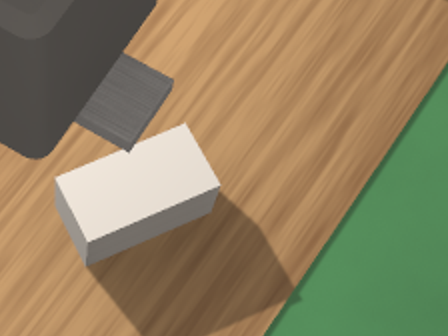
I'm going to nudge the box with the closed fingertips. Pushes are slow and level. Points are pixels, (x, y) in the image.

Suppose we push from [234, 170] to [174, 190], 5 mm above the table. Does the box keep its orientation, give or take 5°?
Yes
